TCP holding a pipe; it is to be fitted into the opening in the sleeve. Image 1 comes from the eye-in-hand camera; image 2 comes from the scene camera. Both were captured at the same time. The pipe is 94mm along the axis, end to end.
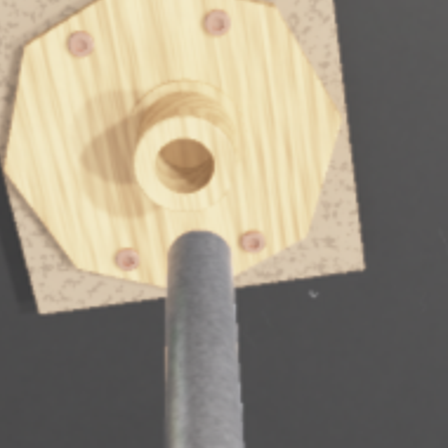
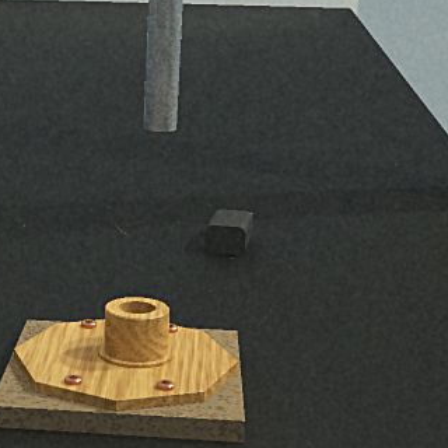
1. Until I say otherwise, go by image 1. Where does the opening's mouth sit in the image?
(184, 166)
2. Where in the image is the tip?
(199, 258)
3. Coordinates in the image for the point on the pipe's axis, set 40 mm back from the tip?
(203, 408)
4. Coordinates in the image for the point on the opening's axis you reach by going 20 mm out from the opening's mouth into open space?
(181, 210)
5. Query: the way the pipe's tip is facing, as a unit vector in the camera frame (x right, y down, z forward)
[-0.02, -0.57, 0.82]
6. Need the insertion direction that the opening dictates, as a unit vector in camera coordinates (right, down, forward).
[0.01, -0.53, 0.85]
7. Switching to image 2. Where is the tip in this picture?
(159, 127)
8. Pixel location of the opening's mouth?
(137, 307)
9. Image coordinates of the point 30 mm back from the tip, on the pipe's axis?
(164, 31)
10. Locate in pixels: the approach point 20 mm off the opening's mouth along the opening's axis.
(138, 244)
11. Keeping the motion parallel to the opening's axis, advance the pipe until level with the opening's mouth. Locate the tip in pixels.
(155, 300)
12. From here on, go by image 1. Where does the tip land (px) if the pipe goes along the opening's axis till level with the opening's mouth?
(205, 125)
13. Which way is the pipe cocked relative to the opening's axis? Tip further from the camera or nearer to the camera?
nearer
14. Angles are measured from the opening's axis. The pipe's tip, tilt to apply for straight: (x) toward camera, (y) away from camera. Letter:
y
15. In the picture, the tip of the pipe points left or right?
left
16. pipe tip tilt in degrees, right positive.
-2
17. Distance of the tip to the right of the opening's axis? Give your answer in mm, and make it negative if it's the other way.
+3.5
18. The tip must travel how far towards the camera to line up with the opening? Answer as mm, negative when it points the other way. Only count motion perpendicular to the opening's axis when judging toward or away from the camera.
-8.6
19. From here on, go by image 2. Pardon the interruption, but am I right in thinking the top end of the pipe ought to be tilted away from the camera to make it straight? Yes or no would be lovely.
Yes
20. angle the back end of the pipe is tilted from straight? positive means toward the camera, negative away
+3°
